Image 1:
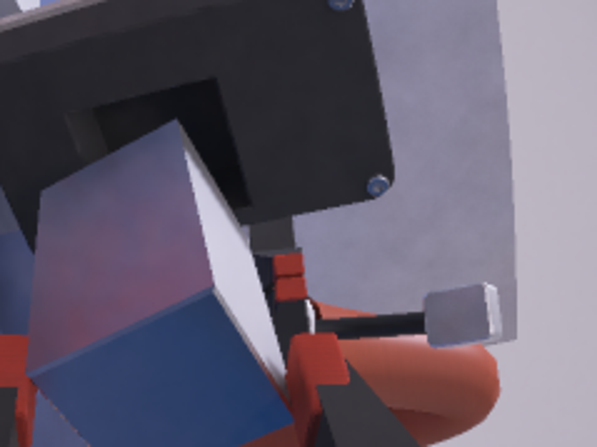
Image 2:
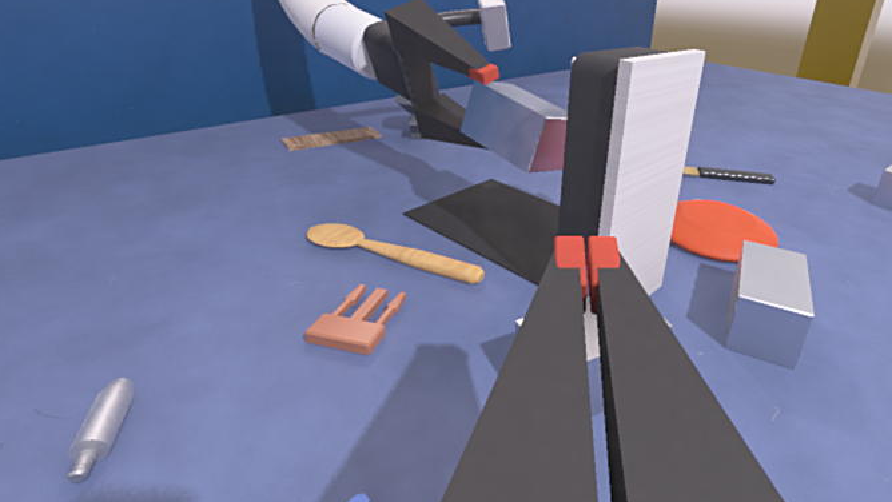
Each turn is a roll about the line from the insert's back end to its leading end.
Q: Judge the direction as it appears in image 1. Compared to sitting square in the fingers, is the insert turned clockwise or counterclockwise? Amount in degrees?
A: counterclockwise, 30°
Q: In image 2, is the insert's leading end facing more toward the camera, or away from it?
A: toward
